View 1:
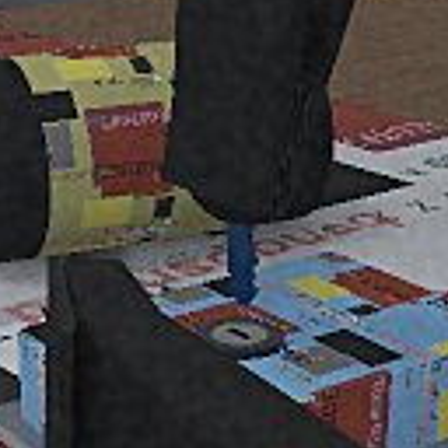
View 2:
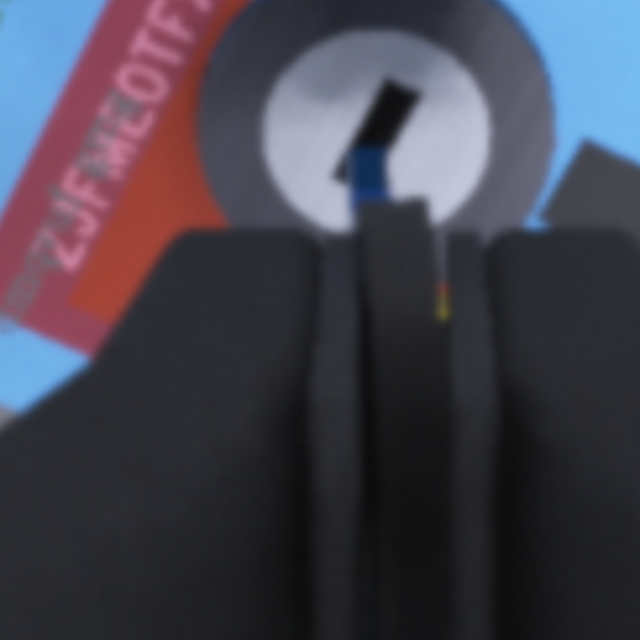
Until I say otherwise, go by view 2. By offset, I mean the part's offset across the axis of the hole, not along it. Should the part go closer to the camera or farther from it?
Farther
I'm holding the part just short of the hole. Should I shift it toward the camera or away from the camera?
I should shift it away from the camera.
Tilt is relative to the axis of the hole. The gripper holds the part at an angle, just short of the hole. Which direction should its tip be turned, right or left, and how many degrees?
Right, 3 degrees
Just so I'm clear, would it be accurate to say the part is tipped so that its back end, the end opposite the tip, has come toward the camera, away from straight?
No
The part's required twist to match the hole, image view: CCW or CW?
CW
